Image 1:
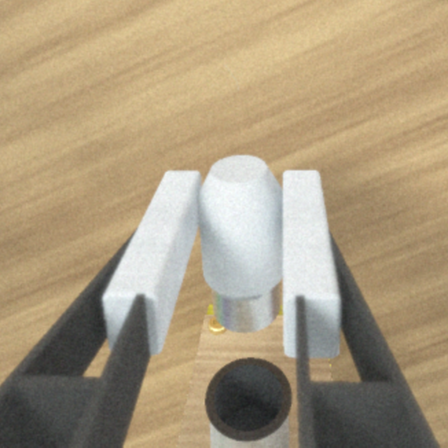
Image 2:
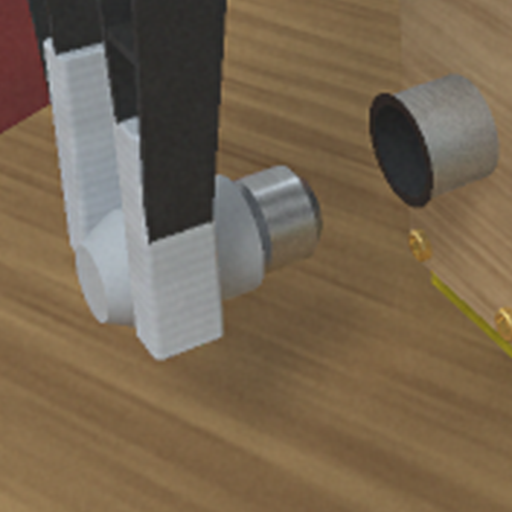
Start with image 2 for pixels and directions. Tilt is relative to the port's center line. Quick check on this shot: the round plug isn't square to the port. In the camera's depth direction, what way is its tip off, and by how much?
Away from the camera, 2°

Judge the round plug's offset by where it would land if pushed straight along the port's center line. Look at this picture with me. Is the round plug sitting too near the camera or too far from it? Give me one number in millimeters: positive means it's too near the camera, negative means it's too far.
-2.6 mm

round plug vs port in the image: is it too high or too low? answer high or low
low
